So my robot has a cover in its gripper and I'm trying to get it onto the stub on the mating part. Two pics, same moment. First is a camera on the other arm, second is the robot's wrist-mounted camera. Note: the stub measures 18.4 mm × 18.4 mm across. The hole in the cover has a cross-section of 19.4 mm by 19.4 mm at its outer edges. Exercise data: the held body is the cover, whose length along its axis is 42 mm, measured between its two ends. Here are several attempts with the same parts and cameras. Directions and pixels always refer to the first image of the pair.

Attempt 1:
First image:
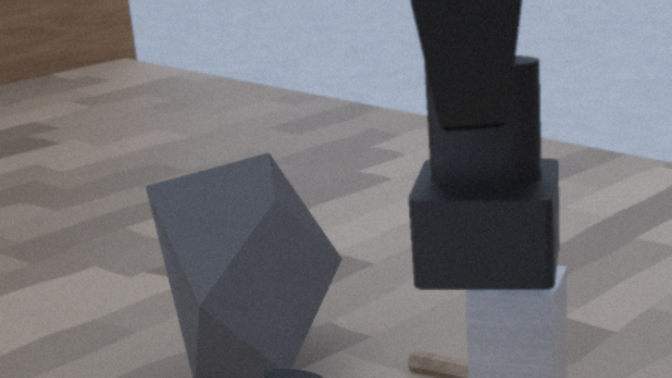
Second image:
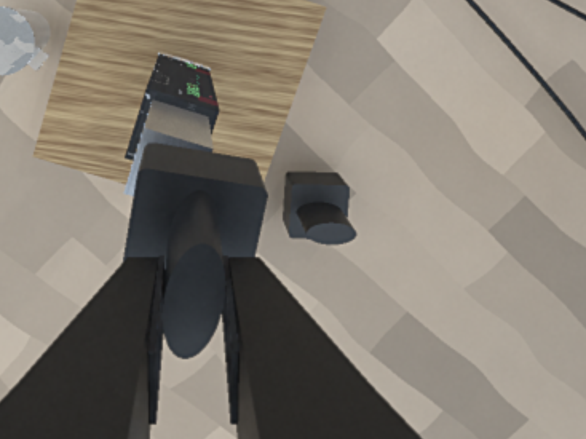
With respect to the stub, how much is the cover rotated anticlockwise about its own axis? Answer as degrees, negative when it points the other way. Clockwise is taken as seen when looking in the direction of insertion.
8
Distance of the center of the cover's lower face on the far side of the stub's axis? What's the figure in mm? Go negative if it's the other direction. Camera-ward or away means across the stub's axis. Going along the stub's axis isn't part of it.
-7
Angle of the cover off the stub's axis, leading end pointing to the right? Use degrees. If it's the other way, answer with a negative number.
1
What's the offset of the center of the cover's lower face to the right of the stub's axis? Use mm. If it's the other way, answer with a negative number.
-6
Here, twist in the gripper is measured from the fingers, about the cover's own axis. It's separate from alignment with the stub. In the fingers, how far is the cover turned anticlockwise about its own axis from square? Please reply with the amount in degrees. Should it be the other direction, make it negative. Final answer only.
-10
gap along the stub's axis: 6 mm

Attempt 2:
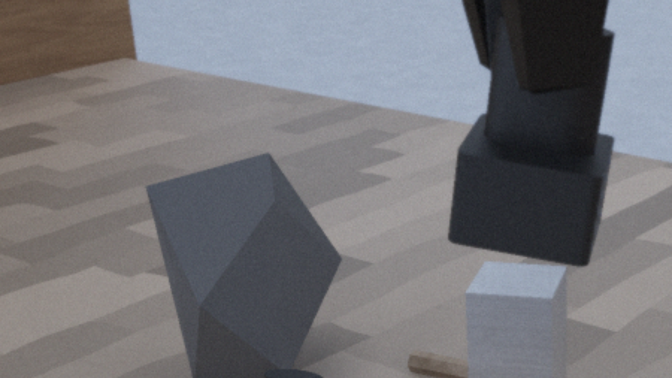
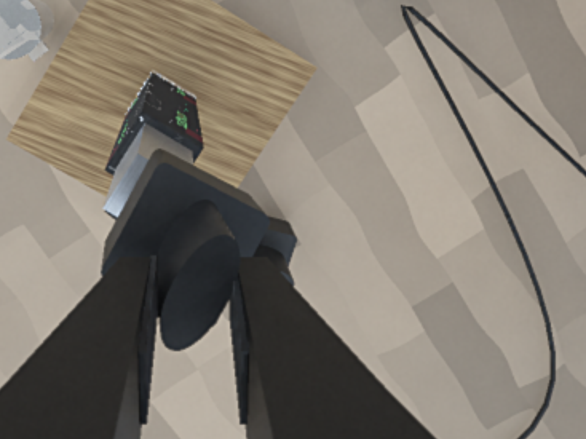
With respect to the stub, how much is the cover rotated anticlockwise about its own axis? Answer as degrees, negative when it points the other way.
3
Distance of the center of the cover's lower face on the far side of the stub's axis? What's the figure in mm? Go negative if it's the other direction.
-8
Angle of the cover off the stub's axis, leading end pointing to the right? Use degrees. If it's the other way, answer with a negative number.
-8
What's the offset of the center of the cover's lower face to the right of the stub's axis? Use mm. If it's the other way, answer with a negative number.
2
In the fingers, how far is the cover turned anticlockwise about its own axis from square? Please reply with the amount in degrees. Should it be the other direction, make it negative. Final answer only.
-29
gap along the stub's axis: 14 mm

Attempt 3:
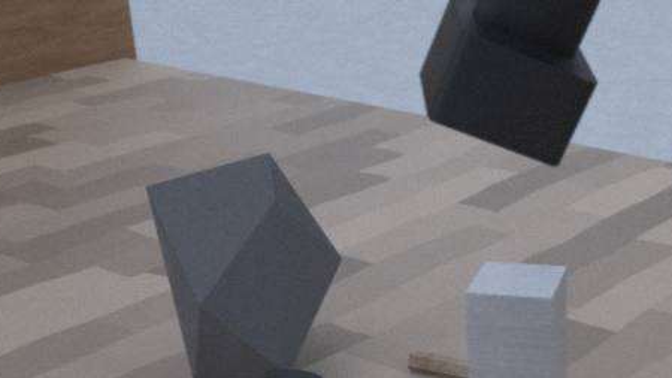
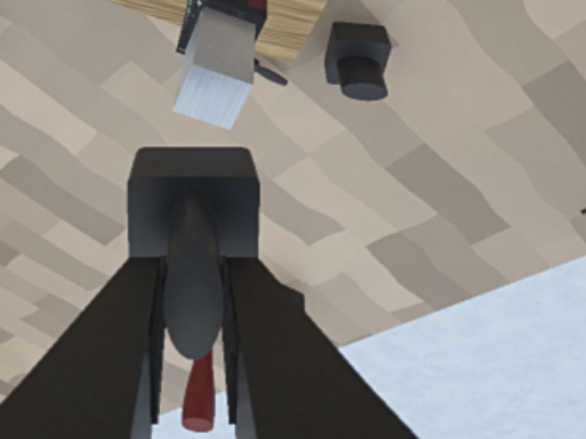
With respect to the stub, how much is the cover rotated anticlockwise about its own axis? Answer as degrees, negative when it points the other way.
20
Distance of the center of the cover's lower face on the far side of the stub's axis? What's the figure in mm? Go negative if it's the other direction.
1
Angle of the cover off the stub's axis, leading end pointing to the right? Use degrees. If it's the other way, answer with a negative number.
-24
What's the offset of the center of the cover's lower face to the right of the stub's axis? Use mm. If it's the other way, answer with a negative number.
-6
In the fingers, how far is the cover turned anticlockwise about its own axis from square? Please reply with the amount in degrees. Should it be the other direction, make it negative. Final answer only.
0
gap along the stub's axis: 34 mm

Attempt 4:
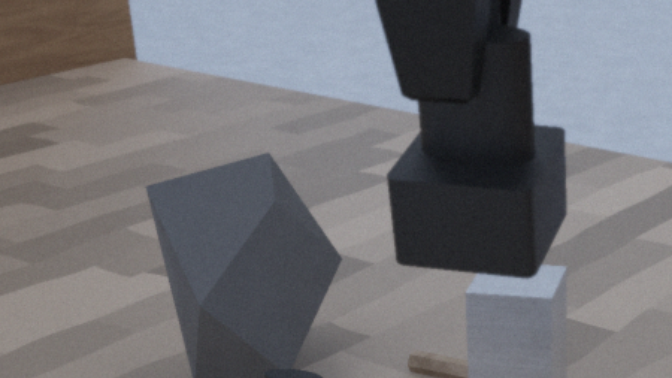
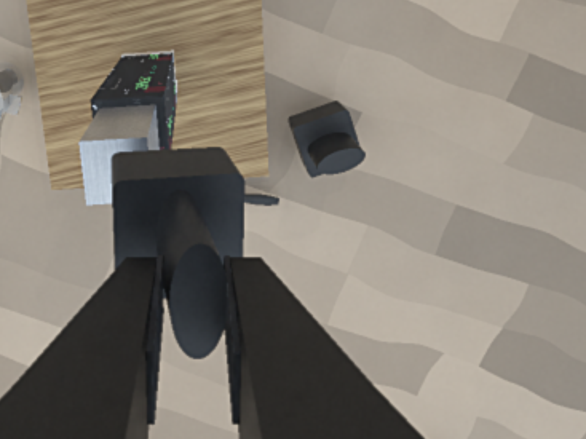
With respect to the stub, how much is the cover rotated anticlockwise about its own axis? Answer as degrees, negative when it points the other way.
-4
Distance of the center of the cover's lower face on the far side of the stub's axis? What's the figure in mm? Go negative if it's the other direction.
-14
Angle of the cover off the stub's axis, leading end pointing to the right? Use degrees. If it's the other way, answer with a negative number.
2
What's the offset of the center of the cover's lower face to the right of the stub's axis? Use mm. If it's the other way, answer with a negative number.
-7
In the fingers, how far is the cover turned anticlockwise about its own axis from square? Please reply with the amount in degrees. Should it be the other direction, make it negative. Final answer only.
0
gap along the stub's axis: 15 mm

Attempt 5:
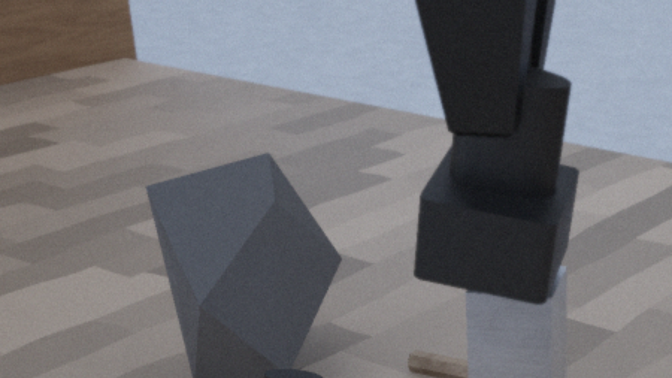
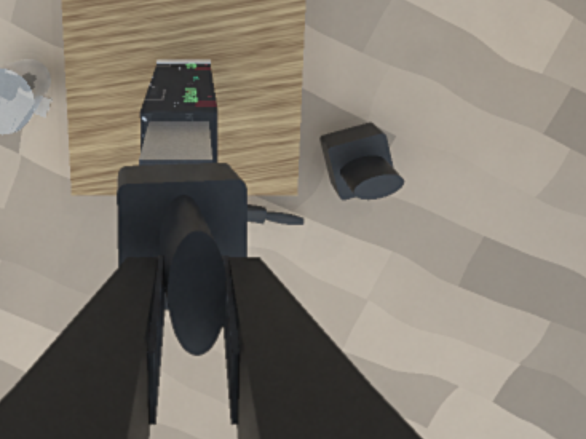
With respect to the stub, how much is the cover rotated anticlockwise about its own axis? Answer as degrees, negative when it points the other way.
0
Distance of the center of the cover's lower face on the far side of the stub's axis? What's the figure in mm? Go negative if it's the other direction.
1
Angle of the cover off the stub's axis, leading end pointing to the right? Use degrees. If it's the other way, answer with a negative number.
-7
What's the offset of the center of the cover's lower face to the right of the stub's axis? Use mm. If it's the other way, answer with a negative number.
-5
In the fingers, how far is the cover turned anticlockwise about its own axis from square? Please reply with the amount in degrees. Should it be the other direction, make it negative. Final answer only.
1
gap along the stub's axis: 4 mm

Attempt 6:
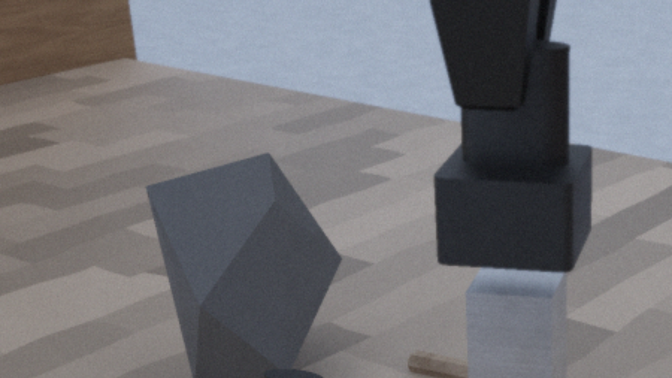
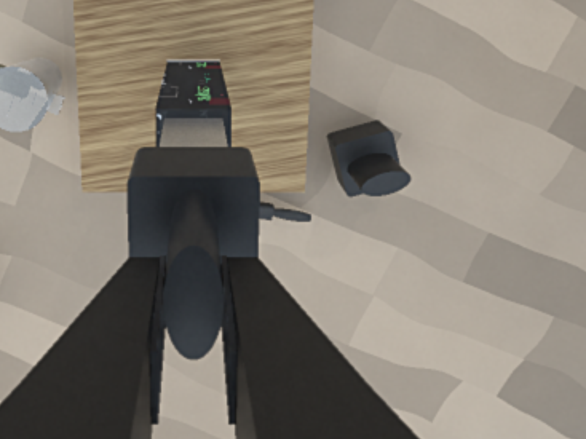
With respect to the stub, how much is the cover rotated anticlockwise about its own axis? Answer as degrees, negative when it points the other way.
0
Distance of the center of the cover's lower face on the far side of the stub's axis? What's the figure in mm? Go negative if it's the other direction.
0
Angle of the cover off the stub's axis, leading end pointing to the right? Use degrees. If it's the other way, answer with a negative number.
0
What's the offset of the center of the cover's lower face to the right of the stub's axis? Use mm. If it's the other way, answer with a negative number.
0
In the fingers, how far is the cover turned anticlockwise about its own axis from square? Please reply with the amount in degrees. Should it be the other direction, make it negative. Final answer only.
0
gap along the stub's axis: 8 mm
